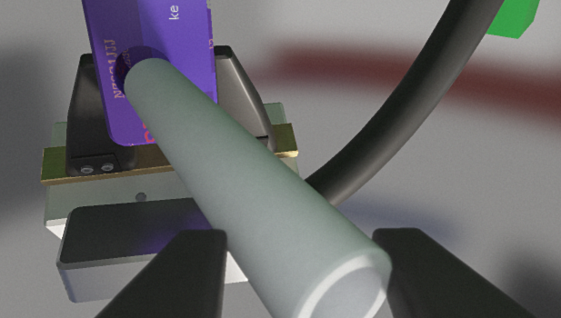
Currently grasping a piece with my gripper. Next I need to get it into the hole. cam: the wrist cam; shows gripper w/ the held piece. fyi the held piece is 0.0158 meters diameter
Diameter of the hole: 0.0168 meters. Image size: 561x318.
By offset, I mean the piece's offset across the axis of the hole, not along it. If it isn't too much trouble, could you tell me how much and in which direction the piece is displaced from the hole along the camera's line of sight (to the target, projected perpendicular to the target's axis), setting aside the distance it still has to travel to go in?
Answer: 1 mm away from the camera
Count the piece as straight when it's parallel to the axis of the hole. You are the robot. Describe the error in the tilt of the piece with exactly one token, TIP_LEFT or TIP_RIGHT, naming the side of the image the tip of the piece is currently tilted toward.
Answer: TIP_LEFT
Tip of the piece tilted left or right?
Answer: Left
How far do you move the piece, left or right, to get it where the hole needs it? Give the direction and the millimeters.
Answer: 3 mm left
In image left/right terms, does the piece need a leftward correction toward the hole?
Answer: Yes
